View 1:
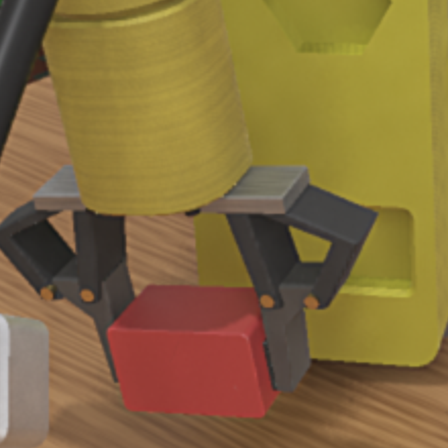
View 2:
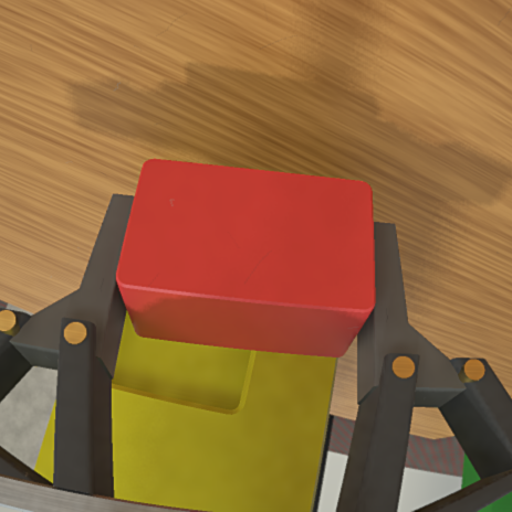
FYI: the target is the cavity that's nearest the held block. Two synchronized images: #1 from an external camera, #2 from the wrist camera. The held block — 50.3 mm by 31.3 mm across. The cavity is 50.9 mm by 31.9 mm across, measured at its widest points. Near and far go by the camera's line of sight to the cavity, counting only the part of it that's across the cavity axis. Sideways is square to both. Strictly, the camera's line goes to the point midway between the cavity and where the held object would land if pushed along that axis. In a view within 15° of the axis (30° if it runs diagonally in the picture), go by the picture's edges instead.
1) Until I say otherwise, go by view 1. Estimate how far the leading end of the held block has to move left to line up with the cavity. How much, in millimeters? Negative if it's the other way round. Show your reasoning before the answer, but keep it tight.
Leading end at (220, 326), cavity at (339, 248)
Gap along the axis ≈ 51.2 mm
Pushed straight in, it lands at (262, 253)
Its miss has a component of 66.3 px left
Scale that way ≈ 2.81 px/mm
Offset = 66.3 / 2.81 = 23.6 mm
So: -23.6

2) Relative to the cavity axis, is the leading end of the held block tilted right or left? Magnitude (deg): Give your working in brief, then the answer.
Leading end at (220, 326)
20 mm back along its center line: (195, 359)
If it were straight, that would be at (202, 358)
The difference has a component of 5.9 px left
At about 3.11 px/mm, that's 5.9 / 3.11 = 1.9 mm
Its rear end leans asin(1.9 / 20) = 5° that way, so its leading end points right
So: Right, 5°

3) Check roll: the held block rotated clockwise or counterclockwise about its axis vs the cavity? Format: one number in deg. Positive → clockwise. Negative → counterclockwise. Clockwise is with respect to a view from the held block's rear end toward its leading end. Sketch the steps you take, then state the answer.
Across its leading end, its midline runs from (154, 324) to (288, 329)
Matched to the cavity, that would run from (153, 316) to (289, 336)
So it's rolled about 7° counterclockwise
So: -7

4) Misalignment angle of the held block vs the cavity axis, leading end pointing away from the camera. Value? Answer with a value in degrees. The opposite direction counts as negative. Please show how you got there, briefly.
If it were straight, the held block would be seen about 35° from end-on
It's seen about 41° from end-on
Its rear end leans 41 - 35 = 6° away from the camera, so its leading end points toward the camera
So: -6

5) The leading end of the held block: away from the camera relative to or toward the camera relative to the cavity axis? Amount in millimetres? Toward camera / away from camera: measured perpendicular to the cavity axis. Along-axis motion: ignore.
Away, 16.4 mm

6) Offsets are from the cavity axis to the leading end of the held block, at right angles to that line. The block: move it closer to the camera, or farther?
Closer

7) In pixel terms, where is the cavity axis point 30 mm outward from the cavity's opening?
(318, 290)

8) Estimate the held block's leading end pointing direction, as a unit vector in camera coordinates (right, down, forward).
[0.31, -0.39, 0.87]

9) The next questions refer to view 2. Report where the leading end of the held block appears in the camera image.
(245, 289)

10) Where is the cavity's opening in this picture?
(172, 348)

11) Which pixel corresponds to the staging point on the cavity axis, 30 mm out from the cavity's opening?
(151, 315)

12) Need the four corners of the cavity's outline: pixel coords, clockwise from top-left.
(116, 292), (257, 318), (237, 410), (88, 376)

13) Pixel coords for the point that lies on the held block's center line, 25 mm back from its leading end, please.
(250, 238)

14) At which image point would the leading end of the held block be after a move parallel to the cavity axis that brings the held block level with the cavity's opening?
(259, 354)

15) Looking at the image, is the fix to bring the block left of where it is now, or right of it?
The fix is to bring it left.

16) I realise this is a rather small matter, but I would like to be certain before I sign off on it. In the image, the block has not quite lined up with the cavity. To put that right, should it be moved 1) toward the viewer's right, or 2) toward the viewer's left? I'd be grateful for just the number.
2

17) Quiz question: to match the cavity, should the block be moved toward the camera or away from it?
Away from it

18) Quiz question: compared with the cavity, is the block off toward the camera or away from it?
Toward it
